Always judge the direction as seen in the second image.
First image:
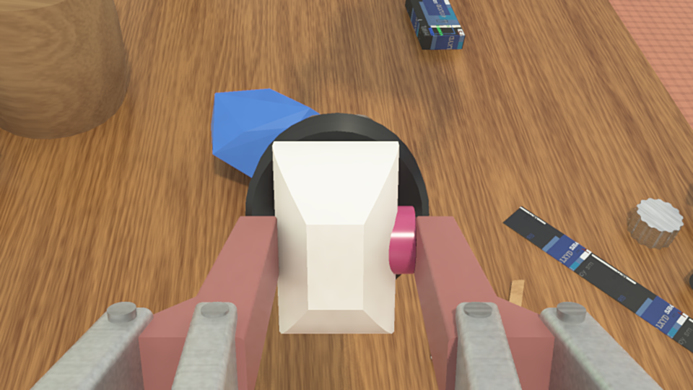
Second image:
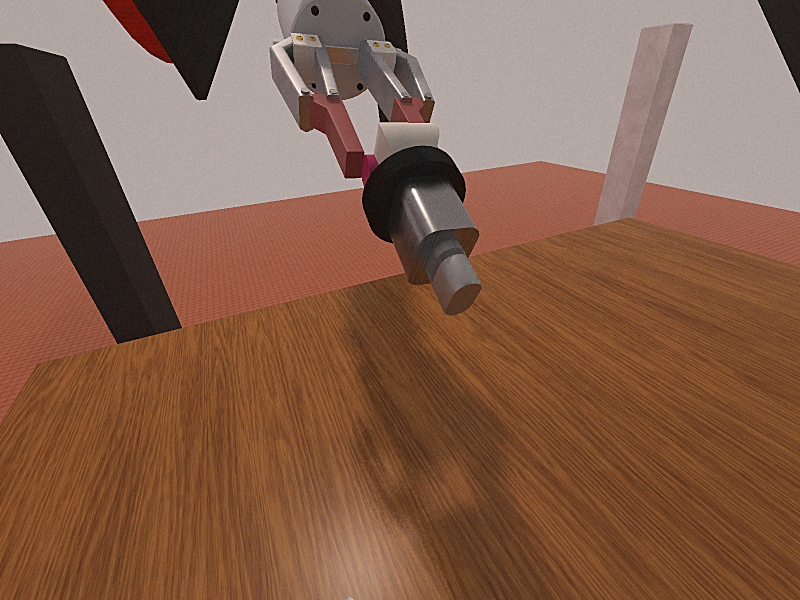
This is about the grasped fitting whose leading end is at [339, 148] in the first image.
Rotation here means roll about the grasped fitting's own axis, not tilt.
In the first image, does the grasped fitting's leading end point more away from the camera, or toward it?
Away
